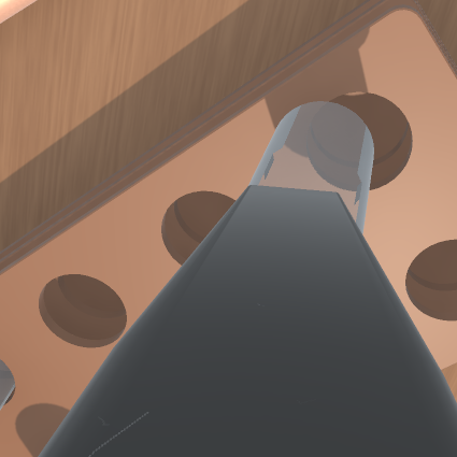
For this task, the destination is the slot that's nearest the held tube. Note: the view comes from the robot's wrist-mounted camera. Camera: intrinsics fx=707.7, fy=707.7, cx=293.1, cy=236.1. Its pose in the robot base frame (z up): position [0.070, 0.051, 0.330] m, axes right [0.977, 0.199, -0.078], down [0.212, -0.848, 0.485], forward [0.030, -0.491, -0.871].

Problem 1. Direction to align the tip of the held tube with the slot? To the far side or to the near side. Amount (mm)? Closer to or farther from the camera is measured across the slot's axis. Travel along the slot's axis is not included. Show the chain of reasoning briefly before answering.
Leading end at (323, 149), slot at (358, 143)
Gap along the axis ≈ 8.8 mm
Pushed straight in, it lands at (324, 135)
Its miss has a component of 6.3 px to the near side
Scale that way ≈ 3.75 px/mm
Offset = 6.3 / 3.75 = 1.7 mm
So: 1.7 mm to the far side

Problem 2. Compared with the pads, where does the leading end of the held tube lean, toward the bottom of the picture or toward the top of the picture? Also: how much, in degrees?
1° up

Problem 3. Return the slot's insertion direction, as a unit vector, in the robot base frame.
[0.00, 0.00, -1.00]

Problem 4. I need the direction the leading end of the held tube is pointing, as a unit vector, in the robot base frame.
[0.07, 0.02, -1.00]

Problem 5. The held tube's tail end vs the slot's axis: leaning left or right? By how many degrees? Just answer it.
4° left

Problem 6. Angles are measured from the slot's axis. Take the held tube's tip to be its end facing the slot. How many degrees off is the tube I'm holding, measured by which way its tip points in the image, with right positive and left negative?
4°

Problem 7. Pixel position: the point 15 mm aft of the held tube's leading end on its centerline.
(315, 174)

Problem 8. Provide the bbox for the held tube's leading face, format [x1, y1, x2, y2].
[278, 105, 368, 190]

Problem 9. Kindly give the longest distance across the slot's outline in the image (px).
106

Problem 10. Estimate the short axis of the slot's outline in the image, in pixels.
99

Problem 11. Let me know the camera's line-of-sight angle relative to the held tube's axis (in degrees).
23
